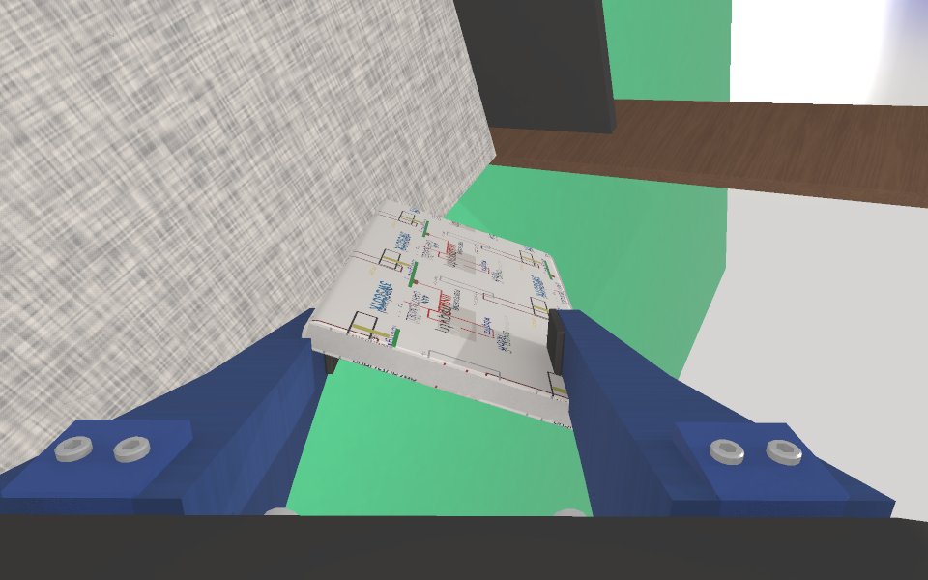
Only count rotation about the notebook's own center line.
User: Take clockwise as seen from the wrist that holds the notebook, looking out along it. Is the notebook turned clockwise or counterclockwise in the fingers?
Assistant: clockwise

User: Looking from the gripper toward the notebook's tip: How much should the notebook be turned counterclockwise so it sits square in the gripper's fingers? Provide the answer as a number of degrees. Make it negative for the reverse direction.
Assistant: 18.5

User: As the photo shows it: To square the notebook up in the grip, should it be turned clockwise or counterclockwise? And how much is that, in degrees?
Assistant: counterclockwise, 18.5°

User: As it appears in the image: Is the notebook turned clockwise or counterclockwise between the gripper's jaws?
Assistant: clockwise
